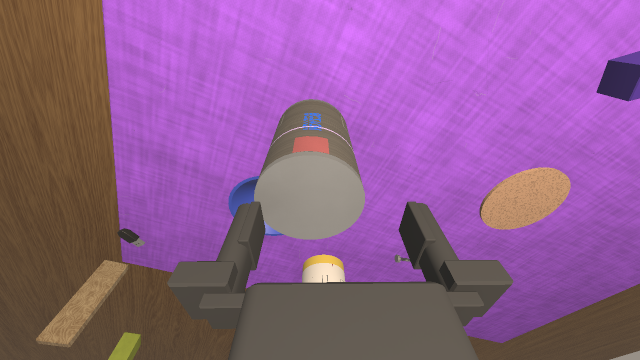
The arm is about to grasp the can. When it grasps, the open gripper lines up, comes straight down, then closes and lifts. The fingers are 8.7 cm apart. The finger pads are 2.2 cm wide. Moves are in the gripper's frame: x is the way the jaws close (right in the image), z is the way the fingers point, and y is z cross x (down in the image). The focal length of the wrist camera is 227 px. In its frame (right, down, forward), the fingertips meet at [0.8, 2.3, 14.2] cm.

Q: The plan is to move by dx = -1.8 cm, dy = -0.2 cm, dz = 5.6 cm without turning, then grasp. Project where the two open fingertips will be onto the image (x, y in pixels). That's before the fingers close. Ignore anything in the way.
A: [253, 165] and [359, 166]

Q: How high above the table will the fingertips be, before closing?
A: 6.7 cm

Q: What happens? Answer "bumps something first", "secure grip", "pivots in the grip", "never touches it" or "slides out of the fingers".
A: secure grip

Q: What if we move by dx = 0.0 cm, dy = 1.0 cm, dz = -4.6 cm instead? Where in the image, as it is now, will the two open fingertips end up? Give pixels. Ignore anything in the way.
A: [248, 298] and [426, 297]

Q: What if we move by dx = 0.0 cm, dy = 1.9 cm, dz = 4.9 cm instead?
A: [277, 191] and [379, 191]

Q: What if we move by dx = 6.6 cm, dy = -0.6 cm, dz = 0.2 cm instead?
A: [369, 207] and [508, 206]

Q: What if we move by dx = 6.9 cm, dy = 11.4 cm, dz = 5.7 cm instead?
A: [349, 253] and [426, 252]
